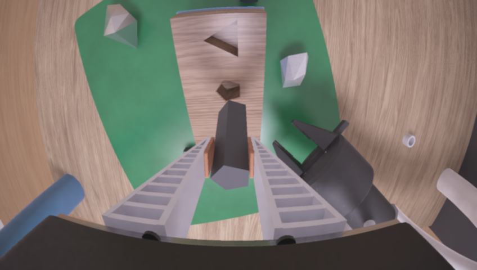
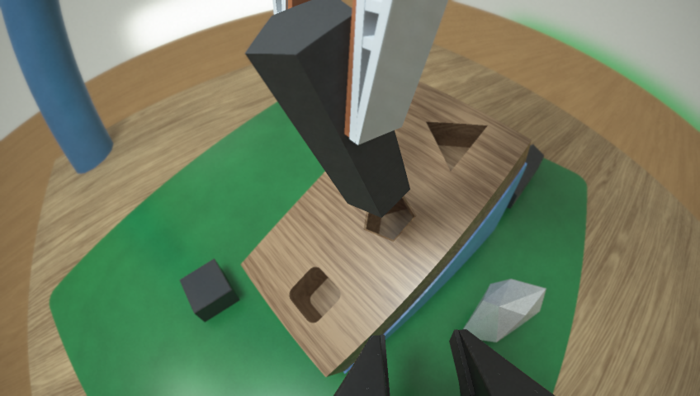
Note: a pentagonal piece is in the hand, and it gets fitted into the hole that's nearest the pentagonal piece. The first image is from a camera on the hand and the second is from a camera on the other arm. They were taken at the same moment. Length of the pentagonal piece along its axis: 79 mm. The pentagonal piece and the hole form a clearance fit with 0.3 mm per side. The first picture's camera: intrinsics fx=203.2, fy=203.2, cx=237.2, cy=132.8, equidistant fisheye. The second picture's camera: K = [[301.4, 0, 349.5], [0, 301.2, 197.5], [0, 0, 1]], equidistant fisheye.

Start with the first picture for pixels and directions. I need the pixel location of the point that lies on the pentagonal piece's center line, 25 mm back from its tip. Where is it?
[233, 128]
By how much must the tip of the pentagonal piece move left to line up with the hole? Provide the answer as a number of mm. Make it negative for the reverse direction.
5.4
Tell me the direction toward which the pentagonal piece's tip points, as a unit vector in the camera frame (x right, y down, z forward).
[0.00, -0.64, 0.77]
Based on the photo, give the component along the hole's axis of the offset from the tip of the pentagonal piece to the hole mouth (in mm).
39.6
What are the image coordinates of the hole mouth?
[229, 91]
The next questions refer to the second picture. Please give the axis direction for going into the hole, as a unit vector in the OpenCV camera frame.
[0.35, 0.40, 0.85]
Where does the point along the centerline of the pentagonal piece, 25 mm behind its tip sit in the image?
[361, 153]
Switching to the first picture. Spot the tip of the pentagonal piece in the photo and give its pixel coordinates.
[233, 112]
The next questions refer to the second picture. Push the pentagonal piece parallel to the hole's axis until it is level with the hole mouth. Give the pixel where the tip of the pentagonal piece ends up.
[396, 219]
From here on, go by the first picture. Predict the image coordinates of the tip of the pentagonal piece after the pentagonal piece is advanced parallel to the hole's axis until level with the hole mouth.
[234, 90]
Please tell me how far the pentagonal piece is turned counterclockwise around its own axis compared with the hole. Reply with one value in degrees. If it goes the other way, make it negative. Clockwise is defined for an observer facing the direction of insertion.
-2
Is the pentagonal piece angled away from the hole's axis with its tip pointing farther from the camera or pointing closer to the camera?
Farther
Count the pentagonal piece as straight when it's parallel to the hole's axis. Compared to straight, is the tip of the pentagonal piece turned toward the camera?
No
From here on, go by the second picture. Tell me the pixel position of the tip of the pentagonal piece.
[377, 187]
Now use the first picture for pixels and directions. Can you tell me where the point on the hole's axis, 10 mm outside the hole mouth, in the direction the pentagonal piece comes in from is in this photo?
[228, 96]
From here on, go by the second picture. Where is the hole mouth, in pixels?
[388, 214]
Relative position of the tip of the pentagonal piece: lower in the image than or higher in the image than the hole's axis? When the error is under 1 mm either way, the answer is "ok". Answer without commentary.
Lower
